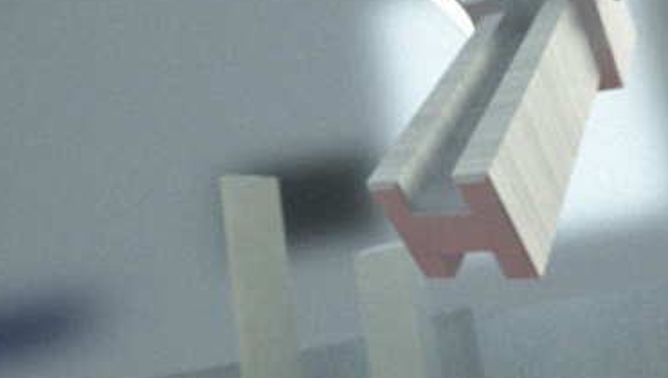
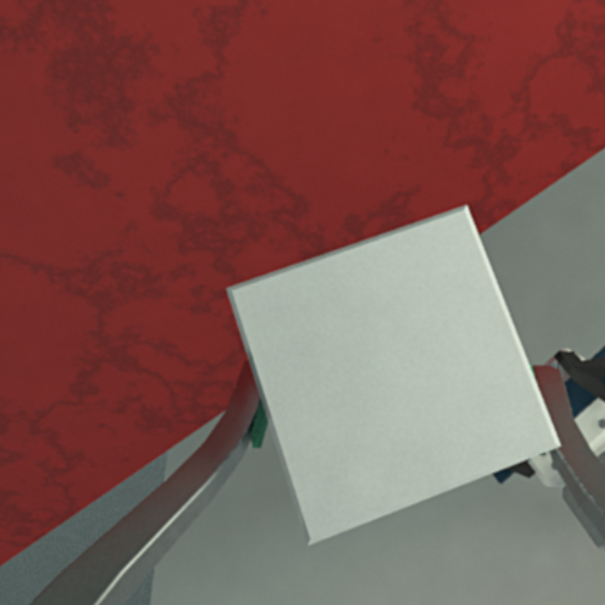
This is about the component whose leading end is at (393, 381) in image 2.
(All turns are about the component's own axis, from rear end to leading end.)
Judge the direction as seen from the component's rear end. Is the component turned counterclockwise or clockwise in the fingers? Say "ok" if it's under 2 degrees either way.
counterclockwise

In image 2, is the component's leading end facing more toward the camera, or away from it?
away

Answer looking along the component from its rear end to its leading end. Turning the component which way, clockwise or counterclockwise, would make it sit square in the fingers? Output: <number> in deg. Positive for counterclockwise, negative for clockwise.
-22

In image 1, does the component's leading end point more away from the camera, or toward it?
toward
